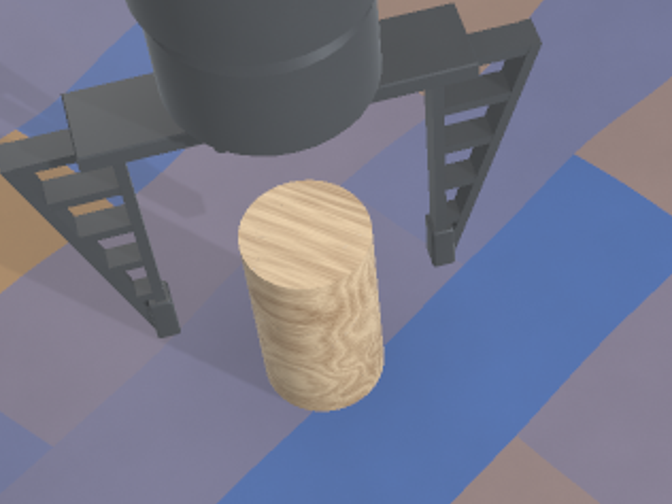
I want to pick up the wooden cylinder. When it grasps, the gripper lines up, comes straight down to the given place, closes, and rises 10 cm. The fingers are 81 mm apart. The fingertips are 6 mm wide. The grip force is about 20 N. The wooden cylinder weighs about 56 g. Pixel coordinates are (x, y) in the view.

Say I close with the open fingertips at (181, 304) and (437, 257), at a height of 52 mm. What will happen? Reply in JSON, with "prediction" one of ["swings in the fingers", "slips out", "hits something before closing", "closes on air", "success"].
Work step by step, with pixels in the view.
Way in: clear.
The fingers overlap it by 21 mm from their tips.
Width at the pads: 39 mm
Once gripped, the pads press on it head-on.
Weight: about 56 g
Center of mass: (315, 300), 3 mm horizontally from the middle of where it's gripped
The pads can hold that.
Answer: {"prediction": "success"}
